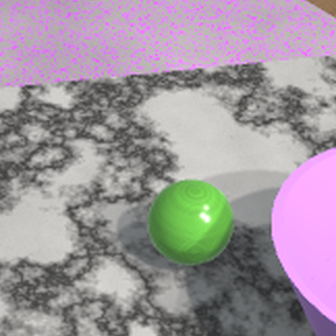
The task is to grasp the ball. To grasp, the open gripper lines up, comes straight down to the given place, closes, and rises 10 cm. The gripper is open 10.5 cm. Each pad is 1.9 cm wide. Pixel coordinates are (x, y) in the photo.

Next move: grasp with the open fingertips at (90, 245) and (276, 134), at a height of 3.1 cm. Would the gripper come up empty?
Yes
